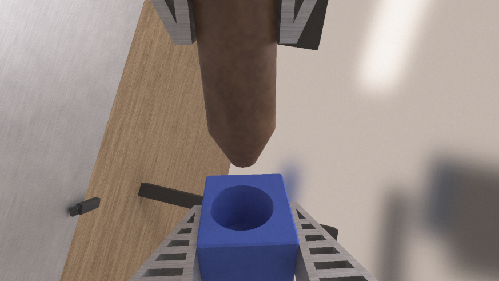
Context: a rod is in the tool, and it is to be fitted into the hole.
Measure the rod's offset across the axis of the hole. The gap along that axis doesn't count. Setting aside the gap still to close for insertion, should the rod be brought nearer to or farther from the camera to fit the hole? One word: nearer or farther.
farther
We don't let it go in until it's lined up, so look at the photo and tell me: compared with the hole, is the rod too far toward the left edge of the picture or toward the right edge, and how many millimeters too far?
Toward the right edge, 1.1 mm
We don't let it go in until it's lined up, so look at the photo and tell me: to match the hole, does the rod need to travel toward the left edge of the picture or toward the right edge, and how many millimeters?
Toward the left edge, 1.1 mm
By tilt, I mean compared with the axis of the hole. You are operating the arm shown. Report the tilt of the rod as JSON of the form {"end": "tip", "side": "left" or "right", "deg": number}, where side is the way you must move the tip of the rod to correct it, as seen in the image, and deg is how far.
{"end": "tip", "side": "left", "deg": 2.2}
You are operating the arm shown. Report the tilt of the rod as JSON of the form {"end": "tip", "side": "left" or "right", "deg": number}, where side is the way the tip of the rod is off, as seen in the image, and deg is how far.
{"end": "tip", "side": "right", "deg": 2.2}
